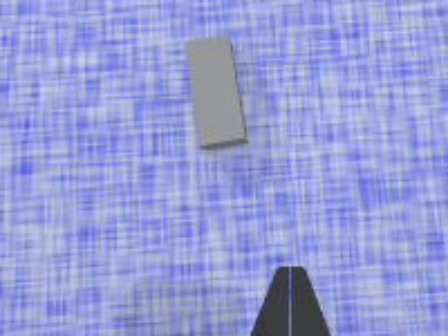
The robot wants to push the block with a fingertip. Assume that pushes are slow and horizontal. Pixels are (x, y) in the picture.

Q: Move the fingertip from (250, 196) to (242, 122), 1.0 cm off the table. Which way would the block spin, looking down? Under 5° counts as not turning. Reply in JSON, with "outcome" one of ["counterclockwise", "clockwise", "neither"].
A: {"outcome": "counterclockwise"}
